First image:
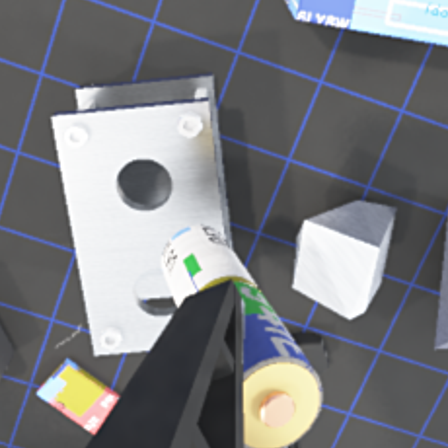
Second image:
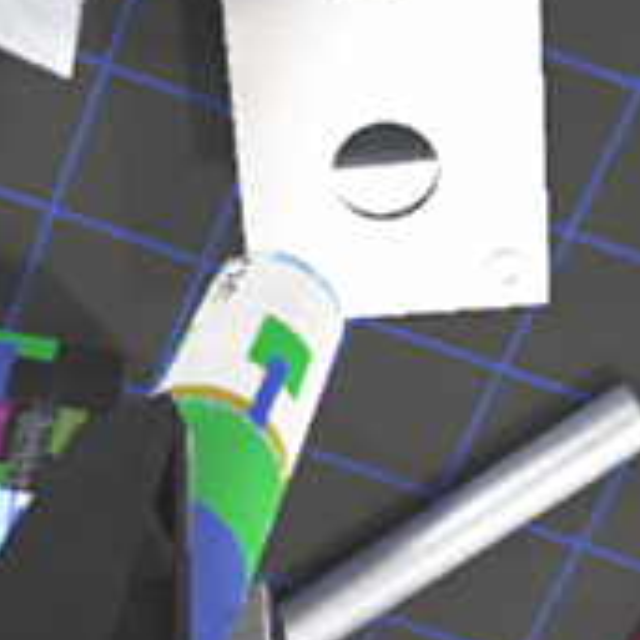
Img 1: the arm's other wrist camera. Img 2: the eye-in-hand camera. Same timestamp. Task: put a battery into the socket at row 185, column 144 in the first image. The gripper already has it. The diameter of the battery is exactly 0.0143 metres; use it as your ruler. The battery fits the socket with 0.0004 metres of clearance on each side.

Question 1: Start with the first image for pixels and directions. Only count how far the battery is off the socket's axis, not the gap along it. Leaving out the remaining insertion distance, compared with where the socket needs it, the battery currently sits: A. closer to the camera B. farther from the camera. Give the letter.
A

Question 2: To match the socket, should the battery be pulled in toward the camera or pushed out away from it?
Pushed out

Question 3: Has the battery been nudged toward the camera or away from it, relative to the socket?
Toward it

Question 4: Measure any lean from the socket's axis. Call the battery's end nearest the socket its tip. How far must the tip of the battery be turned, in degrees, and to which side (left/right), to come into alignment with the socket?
15 degrees, right

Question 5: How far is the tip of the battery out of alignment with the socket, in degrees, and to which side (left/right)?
15 degrees, left

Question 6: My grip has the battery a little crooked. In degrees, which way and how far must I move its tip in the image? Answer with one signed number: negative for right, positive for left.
-15°

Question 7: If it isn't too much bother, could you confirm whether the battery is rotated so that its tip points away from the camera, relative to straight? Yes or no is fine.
Yes

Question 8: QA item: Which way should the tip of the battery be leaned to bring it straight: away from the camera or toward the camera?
The tip should be leaned 8° toward the camera.

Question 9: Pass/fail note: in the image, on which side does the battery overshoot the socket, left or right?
Right
